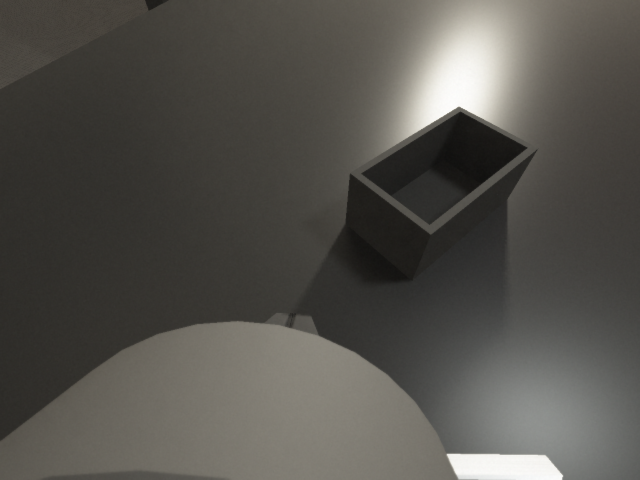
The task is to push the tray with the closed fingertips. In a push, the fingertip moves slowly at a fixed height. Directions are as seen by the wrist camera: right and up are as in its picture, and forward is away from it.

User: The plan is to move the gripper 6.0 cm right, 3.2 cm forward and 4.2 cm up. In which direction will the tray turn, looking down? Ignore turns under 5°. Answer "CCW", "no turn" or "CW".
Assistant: no turn
